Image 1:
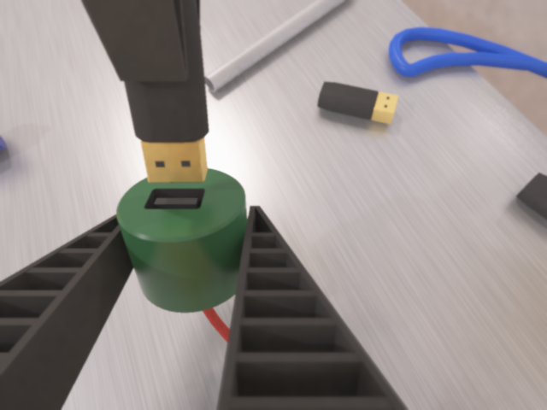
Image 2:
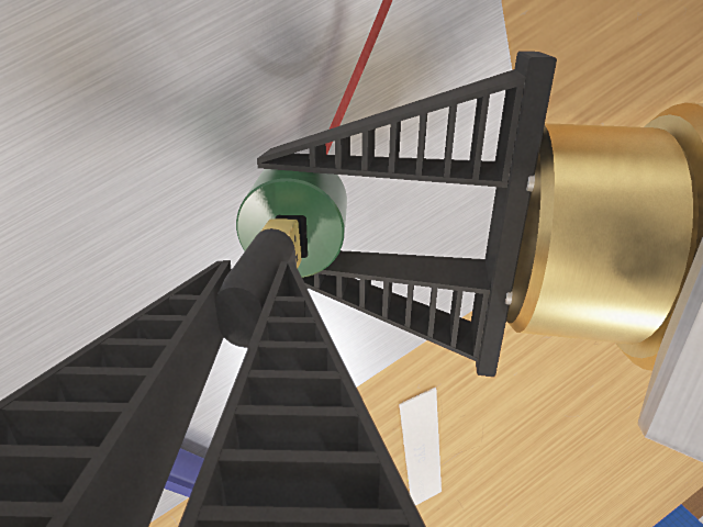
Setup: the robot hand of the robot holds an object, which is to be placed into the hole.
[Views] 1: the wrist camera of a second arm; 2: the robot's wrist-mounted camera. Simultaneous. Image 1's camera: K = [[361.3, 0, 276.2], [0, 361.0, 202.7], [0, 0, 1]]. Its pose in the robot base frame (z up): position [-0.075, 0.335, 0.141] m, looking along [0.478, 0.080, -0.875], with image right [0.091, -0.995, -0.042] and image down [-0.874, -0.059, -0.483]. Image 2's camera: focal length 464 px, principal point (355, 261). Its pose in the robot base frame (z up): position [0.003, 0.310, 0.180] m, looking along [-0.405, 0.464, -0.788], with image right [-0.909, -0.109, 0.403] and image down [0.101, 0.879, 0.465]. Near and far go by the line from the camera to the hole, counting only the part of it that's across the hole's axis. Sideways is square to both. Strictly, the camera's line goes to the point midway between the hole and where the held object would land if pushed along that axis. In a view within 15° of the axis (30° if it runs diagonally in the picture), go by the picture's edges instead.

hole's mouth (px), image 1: (175, 198)
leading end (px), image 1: (179, 175)
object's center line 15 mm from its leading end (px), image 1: (169, 111)
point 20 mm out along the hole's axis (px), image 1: (159, 120)
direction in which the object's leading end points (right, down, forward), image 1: [-0.01, 0.86, 0.52]
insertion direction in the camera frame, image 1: [0.00, 0.81, 0.59]
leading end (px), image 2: (285, 240)
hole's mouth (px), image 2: (291, 236)
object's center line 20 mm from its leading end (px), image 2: (264, 276)
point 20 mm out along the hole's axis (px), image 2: (280, 271)
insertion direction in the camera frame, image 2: [0.02, -0.46, 0.89]
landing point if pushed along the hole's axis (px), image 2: (288, 231)
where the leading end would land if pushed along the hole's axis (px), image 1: (183, 196)
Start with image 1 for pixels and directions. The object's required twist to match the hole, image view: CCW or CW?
CW
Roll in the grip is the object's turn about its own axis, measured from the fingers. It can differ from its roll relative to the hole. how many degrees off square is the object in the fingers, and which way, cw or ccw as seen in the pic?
2.2° ccw
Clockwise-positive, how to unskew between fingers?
+2.2°
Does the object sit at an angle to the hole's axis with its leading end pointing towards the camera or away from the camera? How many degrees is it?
towards, 4.8°
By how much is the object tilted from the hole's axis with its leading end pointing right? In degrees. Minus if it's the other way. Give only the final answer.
-2.1
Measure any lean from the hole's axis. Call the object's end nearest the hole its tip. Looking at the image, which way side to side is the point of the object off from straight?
Left
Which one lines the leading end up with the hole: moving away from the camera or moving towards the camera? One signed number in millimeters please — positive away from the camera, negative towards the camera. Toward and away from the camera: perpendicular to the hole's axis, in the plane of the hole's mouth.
-0.3
